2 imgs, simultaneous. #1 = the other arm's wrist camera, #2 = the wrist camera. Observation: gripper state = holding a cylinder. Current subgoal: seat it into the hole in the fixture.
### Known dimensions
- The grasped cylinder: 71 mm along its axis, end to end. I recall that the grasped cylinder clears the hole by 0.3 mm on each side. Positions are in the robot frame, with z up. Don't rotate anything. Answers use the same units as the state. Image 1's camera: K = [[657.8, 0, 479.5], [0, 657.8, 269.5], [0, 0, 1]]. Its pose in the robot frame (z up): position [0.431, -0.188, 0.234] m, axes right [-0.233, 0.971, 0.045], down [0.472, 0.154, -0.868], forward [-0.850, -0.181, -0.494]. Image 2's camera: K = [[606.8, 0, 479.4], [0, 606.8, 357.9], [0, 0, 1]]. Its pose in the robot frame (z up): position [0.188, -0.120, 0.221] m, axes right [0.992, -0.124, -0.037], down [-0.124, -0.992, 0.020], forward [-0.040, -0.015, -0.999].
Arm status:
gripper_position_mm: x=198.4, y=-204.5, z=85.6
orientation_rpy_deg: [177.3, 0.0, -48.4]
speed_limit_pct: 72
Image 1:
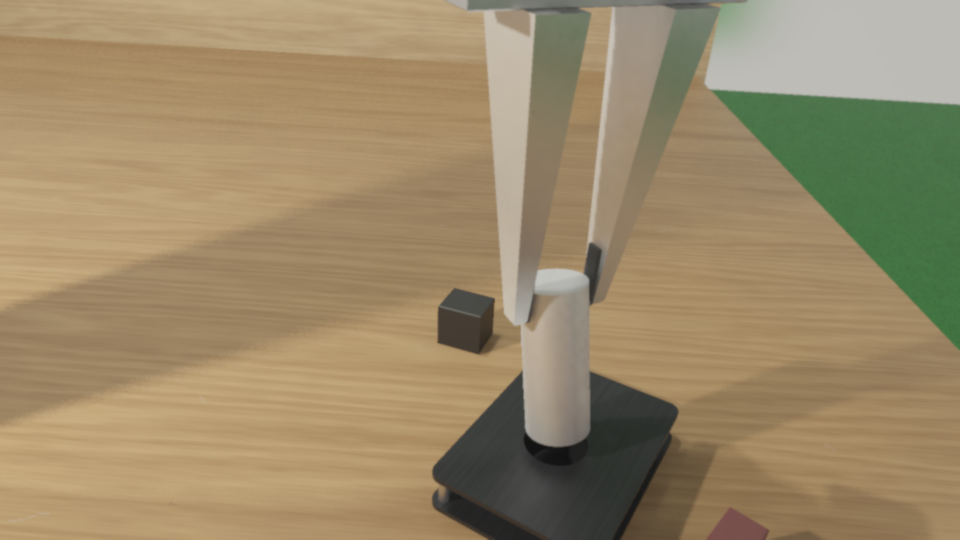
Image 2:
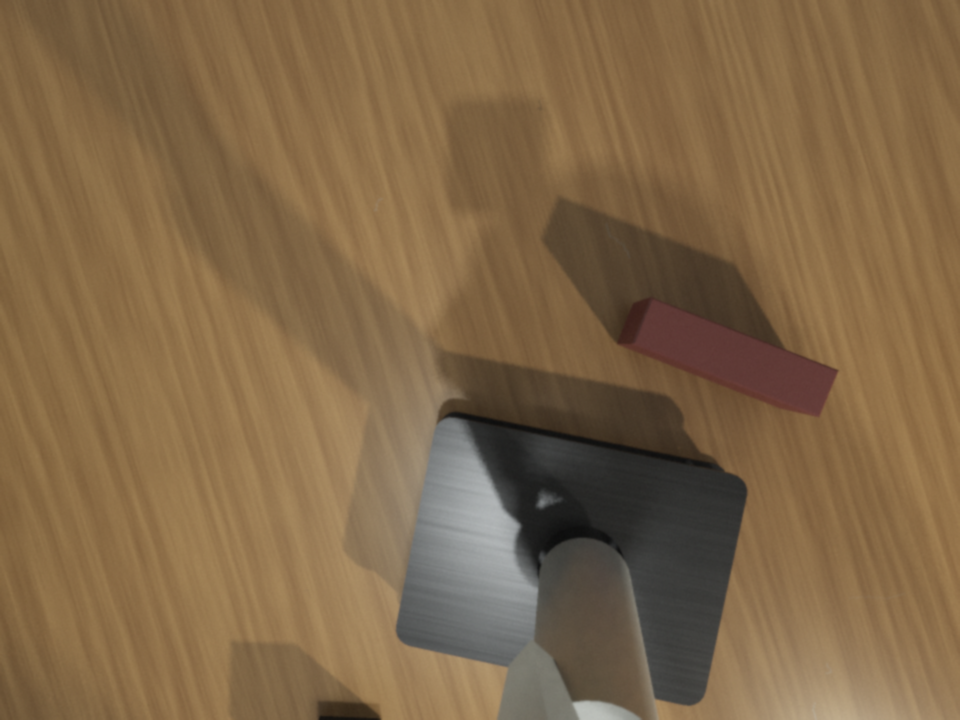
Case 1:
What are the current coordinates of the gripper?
x=198.4, y=-204.5, z=85.6

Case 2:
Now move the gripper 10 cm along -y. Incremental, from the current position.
x=0.0, y=-100.0, z=0.0
